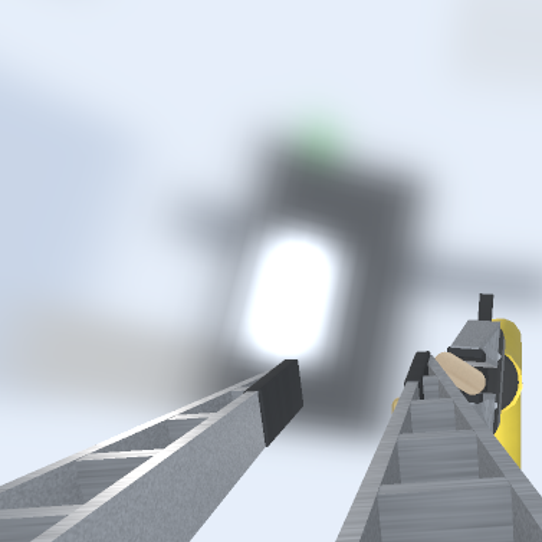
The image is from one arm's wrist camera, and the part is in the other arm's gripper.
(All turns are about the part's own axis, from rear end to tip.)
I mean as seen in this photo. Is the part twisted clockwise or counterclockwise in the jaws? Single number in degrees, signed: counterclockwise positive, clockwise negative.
-28
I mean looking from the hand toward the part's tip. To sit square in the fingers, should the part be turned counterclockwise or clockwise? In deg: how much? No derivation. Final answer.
28° clockwise
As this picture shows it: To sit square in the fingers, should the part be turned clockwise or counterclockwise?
Counterclockwise
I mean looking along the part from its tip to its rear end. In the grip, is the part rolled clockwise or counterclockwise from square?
Clockwise
